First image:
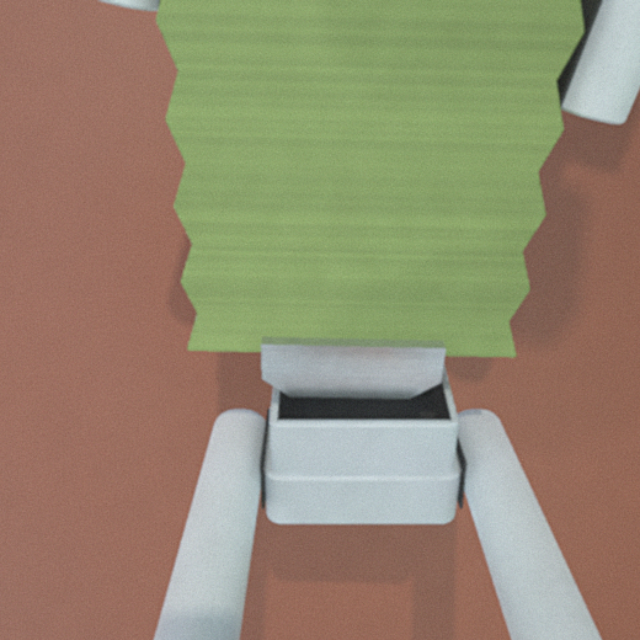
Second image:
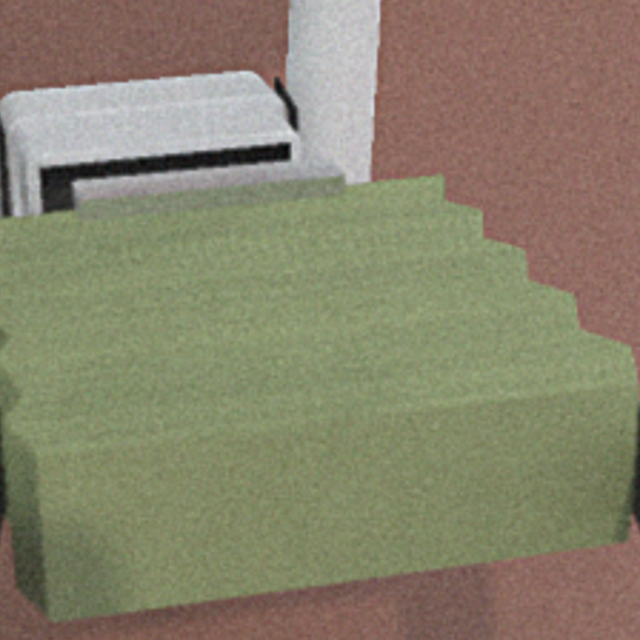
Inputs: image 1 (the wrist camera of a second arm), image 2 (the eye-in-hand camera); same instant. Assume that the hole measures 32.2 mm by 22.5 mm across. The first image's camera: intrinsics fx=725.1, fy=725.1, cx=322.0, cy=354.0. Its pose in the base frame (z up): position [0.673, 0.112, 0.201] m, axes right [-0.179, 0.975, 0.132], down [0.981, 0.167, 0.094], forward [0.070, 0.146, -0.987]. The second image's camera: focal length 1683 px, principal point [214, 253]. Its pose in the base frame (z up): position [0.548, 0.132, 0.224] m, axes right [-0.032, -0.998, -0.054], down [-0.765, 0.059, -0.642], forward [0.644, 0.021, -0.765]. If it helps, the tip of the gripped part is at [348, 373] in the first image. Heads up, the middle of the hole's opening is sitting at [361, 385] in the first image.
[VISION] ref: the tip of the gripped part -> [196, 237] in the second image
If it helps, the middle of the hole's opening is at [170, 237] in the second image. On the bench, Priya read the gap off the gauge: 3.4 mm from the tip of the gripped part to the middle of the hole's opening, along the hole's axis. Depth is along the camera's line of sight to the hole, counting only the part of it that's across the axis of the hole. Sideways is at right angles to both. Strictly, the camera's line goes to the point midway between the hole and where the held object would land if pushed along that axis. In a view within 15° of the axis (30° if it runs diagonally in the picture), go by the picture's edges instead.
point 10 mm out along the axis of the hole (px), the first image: [363, 342]
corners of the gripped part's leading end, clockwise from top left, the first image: [292, 350], [401, 353], [408, 398], [289, 396]
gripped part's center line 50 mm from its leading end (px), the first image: [362, 110]
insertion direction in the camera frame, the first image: [0.00, 0.84, 0.54]
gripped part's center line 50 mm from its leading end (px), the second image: [292, 404]
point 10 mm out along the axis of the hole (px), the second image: [186, 266]
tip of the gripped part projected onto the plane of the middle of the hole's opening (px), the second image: [190, 228]
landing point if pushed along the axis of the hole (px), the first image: [347, 388]
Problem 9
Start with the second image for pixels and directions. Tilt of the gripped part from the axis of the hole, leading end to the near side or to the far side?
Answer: far side
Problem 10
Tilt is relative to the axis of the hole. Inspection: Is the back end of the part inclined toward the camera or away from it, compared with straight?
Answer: The back end is inclined 2.0° toward the camera.
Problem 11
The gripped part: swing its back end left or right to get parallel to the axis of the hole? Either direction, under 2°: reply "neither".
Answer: neither
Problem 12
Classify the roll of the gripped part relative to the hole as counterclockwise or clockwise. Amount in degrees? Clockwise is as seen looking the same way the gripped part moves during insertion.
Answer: 0.0°
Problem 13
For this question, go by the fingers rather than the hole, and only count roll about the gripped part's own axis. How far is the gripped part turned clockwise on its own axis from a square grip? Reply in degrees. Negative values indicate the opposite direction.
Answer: -0.4
